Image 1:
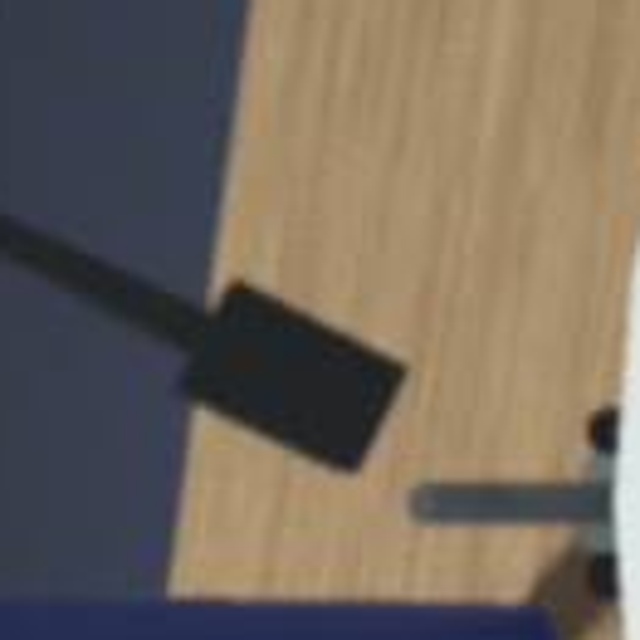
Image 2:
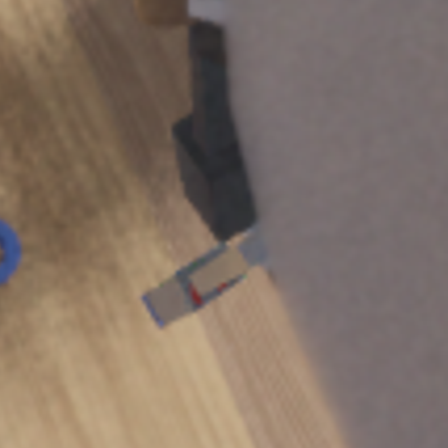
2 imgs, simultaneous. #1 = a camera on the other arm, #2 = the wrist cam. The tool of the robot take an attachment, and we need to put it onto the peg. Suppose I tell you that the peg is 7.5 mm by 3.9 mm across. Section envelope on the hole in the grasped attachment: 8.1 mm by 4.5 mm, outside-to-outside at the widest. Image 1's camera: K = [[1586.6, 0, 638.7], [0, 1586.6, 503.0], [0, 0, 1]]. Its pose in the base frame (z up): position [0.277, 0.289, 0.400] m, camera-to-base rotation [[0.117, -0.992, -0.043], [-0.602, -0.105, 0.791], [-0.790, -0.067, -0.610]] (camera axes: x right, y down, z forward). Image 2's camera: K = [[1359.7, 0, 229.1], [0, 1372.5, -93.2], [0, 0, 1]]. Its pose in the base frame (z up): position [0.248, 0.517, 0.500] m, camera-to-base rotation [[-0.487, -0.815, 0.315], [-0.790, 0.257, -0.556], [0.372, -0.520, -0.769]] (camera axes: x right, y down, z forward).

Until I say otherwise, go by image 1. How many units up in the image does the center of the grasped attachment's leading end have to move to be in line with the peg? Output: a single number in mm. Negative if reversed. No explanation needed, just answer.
-7.5
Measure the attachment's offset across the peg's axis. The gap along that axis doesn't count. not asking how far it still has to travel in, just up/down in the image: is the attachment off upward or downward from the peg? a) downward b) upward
b
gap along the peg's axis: 3.9 mm
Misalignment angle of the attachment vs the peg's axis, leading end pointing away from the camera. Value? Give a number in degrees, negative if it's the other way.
1
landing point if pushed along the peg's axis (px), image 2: (238, 196)
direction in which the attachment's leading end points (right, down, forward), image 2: [0.07, 0.66, 0.74]
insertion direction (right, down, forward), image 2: [-0.16, 0.33, 0.93]
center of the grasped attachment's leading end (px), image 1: (371, 421)
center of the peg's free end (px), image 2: (265, 241)
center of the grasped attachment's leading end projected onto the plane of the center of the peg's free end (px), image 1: (413, 422)
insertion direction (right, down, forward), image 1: [0.94, 0.00, 0.33]
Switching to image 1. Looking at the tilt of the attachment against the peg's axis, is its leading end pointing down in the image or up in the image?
down
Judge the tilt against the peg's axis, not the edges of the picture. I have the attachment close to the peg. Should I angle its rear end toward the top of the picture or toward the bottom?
Bottom
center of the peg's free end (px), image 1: (413, 503)
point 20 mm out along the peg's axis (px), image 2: (293, 225)
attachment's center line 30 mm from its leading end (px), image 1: (54, 264)
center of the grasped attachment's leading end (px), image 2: (242, 192)
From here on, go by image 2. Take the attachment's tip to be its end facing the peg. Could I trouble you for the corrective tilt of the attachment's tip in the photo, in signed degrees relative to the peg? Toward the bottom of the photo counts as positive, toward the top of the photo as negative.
-22°
